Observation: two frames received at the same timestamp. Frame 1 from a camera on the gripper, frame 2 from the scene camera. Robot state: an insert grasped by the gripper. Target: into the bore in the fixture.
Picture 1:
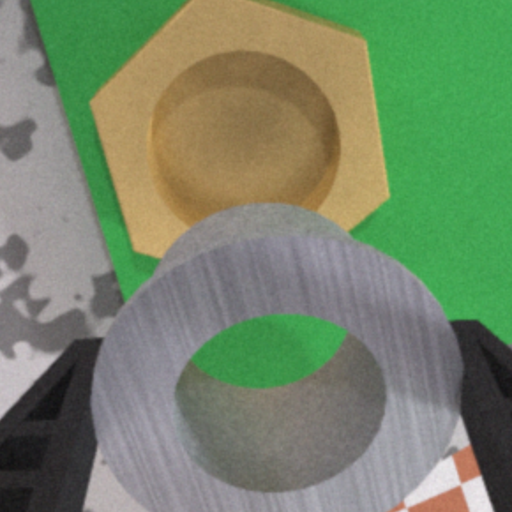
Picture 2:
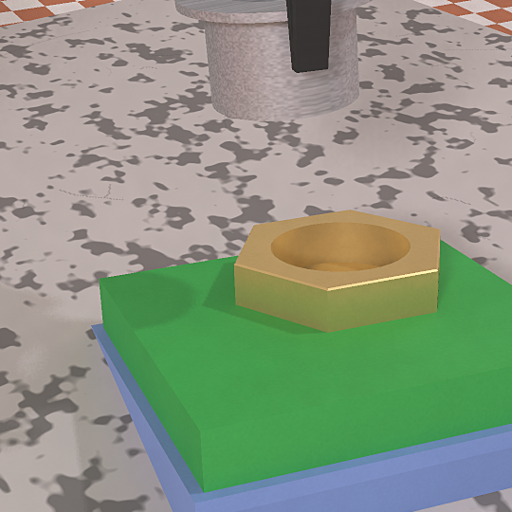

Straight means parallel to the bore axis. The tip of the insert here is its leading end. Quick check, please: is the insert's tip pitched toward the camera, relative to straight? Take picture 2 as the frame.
No

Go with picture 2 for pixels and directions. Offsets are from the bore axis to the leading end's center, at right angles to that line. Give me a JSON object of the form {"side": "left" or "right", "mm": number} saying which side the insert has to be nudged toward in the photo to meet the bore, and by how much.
{"side": "right", "mm": 12.3}

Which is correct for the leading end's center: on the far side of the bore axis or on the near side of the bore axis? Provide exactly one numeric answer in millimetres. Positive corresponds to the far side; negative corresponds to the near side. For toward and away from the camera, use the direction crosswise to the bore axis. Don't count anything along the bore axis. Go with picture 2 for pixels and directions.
-4.9

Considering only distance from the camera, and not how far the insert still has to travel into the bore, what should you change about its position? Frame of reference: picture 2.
Move it farther from the camera

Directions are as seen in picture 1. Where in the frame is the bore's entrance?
(243, 152)

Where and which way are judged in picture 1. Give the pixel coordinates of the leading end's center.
(263, 312)

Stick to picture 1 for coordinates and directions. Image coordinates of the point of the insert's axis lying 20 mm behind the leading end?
(276, 387)

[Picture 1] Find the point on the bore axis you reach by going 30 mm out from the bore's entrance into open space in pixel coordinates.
(244, 207)

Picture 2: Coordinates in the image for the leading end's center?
(285, 96)

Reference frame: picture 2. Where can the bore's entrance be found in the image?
(340, 245)

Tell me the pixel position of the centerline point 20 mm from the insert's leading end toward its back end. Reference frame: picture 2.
(279, 9)

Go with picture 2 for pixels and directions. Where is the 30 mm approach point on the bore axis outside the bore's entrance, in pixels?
(339, 125)

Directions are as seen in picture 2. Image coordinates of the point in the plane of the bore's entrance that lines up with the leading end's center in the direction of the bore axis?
(289, 253)

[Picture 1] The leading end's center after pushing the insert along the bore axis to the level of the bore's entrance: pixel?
(258, 223)

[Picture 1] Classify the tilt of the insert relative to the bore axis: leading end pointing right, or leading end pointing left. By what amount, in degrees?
left, 3°

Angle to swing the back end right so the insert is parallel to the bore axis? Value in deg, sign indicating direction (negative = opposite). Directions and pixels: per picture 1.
-3
